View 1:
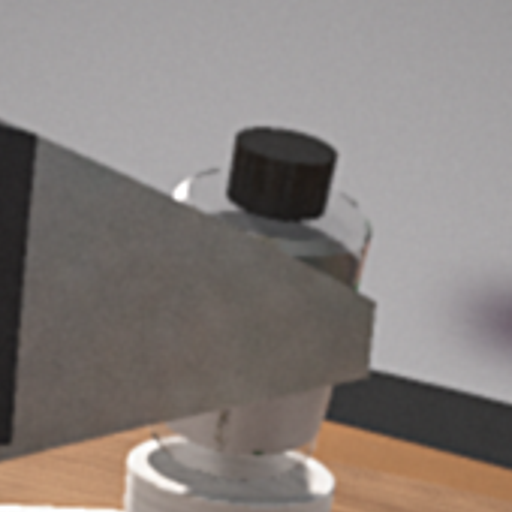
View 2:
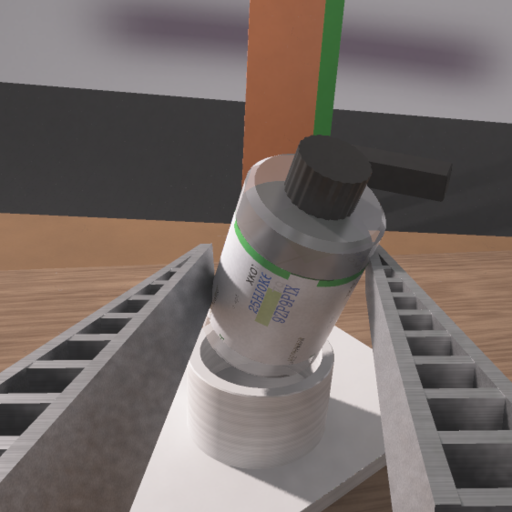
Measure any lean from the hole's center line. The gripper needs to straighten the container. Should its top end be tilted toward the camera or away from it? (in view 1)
away
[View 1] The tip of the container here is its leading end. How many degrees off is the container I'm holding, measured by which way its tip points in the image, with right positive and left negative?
-3°
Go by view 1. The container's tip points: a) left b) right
a
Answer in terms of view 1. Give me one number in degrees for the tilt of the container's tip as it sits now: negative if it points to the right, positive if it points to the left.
+3°
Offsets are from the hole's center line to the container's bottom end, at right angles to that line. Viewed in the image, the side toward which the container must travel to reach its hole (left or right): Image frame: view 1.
Right
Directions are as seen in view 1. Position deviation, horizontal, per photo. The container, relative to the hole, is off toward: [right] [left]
Left
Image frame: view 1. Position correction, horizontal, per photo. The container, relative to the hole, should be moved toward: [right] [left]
Right
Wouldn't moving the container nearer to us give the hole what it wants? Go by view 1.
No
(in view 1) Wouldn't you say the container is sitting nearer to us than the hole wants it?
Yes
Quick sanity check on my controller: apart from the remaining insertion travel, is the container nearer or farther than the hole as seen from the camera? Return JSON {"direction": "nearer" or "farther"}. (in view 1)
{"direction": "nearer"}
